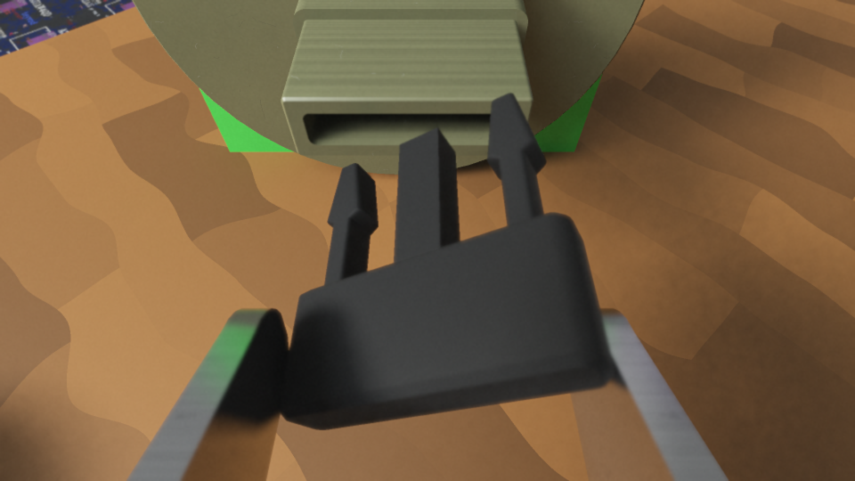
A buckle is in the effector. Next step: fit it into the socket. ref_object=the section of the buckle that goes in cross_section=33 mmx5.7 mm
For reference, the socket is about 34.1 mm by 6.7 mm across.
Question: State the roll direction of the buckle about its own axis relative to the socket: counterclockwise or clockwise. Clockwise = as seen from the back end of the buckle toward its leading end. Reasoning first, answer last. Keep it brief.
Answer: Across its leading end, its midline runs from x=350, y=179 to x=519, y=106
Matched to the socket, that would run from x=331, y=146 to x=524, y=146
So it's rolled about 30° counterclockwise
Answer: counterclockwise
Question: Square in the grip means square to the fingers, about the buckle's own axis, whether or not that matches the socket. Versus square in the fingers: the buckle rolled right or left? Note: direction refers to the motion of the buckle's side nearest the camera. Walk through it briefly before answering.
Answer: Across its leading end, its midline runs from x=350, y=179 to x=519, y=106
Square in the fingers, that would run from x=331, y=146 to x=524, y=146
So it's rolled about 30° left
Answer: left
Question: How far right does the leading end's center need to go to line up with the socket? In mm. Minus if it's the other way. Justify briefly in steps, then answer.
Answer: Leading end at x=427, y=146, socket at x=408, y=129
Gap along the axis ≈ 6.5 mm
Pushed straight in, it lands at x=427, y=118
Its miss has a component of 19.3 px right
Scale that way ≈ 6.11 px/mm
Offset = 19.3 / 6.11 = 3.2 mm
Answer: -3.2
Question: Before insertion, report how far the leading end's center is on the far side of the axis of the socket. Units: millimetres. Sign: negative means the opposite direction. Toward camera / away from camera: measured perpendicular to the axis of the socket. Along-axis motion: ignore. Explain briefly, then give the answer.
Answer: Leading end at x=427, y=146, socket at x=408, y=129
Gap along the axis ≈ 6.5 mm
Pushed straight in, it lands at x=427, y=118
Its miss has a component of 11.9 px towards the camera
Scale that way ≈ 4.83 px/mm
Offset = 11.9 / 4.83 = 2.5 mm
Answer: -2.5
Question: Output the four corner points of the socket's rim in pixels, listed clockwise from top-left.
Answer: x=301, y=113, x=514, y=113, x=508, y=145, x=310, y=145
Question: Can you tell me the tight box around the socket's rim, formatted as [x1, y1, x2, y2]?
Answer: [301, 113, 514, 145]
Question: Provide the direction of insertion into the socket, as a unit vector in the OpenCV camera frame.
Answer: [0.00, -0.82, 0.58]
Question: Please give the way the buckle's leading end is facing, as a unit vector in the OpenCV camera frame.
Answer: [0.00, -0.82, 0.58]
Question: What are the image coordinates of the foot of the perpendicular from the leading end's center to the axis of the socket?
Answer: x=407, y=157
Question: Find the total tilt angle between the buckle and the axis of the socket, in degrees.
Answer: 0°
